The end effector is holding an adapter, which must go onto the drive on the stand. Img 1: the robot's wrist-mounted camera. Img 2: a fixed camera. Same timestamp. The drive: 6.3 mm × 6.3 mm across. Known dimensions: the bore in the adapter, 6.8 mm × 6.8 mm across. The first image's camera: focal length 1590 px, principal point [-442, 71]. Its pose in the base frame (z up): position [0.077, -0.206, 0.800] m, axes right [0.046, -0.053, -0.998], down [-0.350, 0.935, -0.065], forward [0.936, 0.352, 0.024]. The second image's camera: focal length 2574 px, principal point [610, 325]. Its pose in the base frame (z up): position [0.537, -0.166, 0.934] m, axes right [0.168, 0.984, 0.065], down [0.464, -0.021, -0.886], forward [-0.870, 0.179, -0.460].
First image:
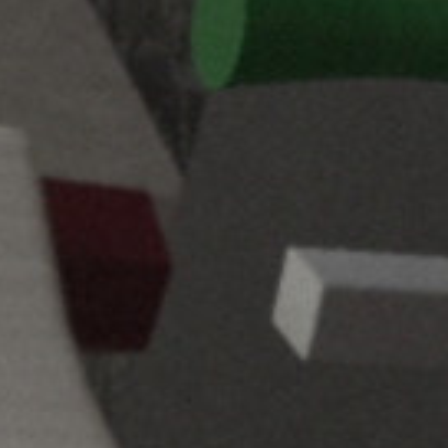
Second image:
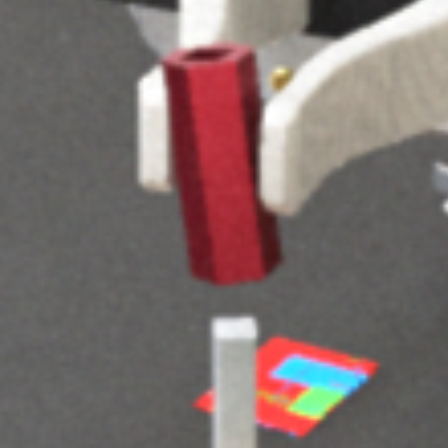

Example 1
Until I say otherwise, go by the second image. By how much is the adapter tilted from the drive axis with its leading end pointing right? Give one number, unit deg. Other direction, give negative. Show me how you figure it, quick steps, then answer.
Leading end at [237, 271]
30 mm back along its center line: [211, 79]
If it were straight, that would be at [237, 86]
The difference has a component of 26.2 px left
At about 6.91 px/mm, that's 26.2 / 6.91 = 3.8 mm
Its back end leans asin(3.8 / 30) = 7° that way, so its leading end points right
So: 7
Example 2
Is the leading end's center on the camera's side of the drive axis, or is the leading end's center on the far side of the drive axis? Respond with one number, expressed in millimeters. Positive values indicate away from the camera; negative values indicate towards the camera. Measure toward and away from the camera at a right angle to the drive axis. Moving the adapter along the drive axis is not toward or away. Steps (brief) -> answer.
The second image: leading end at [237, 271], drive at [234, 328]
The first image: leading end at [126, 274], drive at [297, 302]
Let g be the gap along the axis, d the offset away from the second image's camera, and s the offset to the right in the second image
s ≈ 0.4 mm
In the second image it looks 8.6 mm out along the axis: 0.89 g + 0.47 d = 8.6
In the first image it looks 11.7 mm out along the axis: 0.92 g - 0.35 d + 0.2 s = 11.7
Solving: g = 11.4 mm, d = -3.3 mm
So: -3.3
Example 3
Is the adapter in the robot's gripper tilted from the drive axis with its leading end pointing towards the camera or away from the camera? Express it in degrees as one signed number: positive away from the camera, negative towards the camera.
-8
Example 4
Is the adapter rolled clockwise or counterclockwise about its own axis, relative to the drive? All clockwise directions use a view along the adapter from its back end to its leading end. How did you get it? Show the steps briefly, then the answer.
Across its leading end, its midline runs from [201, 270] to [274, 272]
Matched to the drive, that would run from [197, 276] to [277, 265]
So it's rolled about 28° clockwise
So: clockwise
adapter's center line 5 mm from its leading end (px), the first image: [64, 267]
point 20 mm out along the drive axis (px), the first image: [23, 283]
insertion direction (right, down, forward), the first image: [1.00, 0.07, -0.02]
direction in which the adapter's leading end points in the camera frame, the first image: [0.98, 0.13, 0.15]
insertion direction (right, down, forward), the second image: [-0.07, 0.89, 0.46]
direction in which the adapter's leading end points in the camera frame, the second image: [0.08, 0.93, 0.35]
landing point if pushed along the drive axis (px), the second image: [237, 338]
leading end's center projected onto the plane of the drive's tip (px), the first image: [279, 284]
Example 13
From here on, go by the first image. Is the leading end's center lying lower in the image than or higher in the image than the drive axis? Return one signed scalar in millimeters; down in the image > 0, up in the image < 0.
-1.2
